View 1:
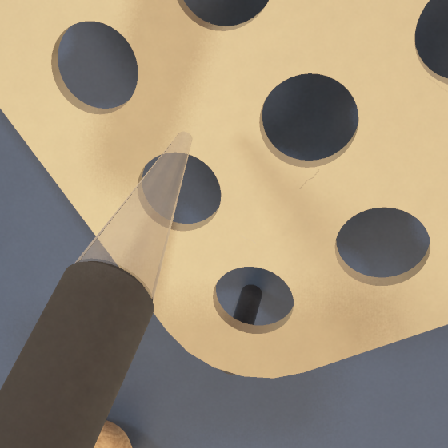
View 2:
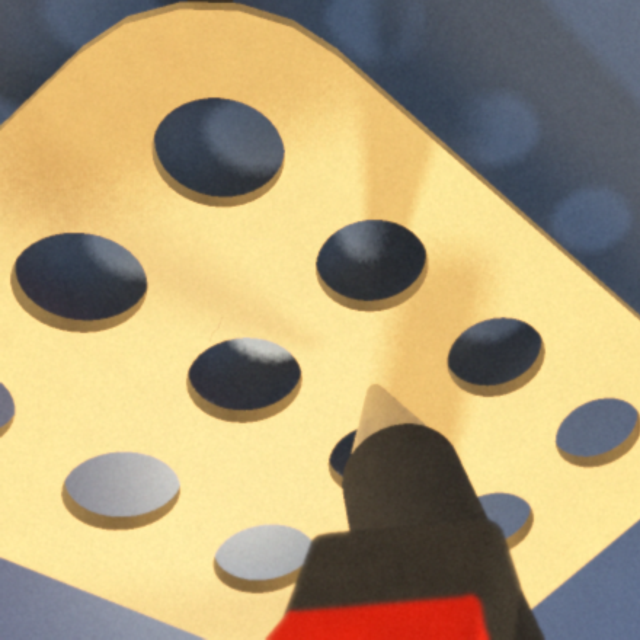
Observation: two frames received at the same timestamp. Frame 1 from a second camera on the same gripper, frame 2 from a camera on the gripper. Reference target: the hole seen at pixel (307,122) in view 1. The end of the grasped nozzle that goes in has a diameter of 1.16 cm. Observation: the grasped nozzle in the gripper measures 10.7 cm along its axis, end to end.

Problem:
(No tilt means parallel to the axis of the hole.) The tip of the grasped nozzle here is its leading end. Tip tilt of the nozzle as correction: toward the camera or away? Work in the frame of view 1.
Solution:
As correction, the tip should be tilted 20° away from the camera.

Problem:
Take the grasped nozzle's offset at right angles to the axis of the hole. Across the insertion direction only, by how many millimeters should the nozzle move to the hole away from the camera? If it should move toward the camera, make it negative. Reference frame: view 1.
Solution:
-6 mm

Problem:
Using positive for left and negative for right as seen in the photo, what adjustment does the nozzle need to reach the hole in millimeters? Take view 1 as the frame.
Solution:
-16 mm

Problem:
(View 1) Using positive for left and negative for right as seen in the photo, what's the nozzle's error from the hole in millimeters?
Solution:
+16 mm
